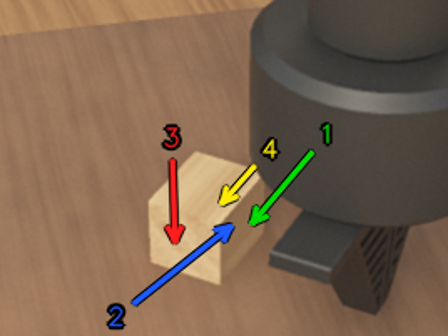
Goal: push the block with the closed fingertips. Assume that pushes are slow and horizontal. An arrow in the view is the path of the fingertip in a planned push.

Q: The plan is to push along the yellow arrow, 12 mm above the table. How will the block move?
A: It slides along with almost no turn.
